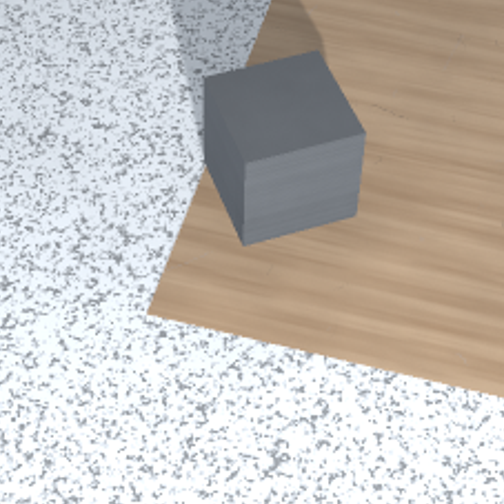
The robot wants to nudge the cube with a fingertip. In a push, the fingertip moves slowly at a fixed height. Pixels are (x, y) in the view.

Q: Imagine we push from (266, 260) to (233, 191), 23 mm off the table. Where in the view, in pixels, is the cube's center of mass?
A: (280, 147)

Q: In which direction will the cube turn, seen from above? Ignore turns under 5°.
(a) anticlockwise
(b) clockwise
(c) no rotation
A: b
